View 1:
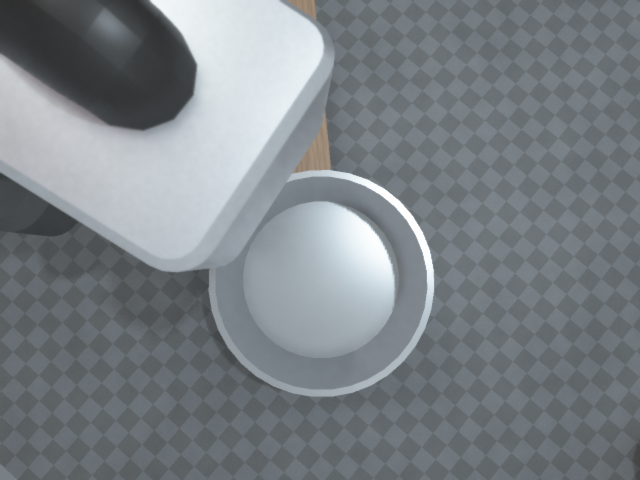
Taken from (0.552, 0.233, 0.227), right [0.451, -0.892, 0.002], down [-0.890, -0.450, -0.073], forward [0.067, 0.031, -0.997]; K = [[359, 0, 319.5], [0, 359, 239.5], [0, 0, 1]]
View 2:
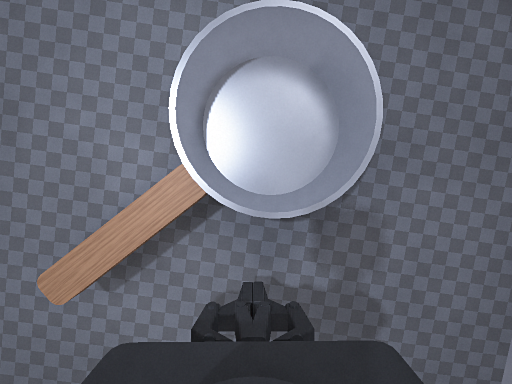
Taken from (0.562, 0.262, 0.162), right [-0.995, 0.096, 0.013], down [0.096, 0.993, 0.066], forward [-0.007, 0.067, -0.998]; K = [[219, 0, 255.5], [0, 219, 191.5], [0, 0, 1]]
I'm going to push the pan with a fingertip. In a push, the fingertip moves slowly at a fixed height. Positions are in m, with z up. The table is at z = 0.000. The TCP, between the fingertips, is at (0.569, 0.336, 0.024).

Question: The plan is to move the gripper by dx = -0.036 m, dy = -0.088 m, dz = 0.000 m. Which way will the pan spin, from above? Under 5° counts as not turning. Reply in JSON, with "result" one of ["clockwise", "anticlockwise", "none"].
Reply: {"result": "anticlockwise"}

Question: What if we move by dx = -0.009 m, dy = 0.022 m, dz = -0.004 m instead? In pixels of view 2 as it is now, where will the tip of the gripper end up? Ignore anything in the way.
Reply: (270, 317)

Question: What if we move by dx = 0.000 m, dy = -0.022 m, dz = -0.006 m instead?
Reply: (249, 254)

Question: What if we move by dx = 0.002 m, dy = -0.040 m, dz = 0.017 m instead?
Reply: (242, 237)
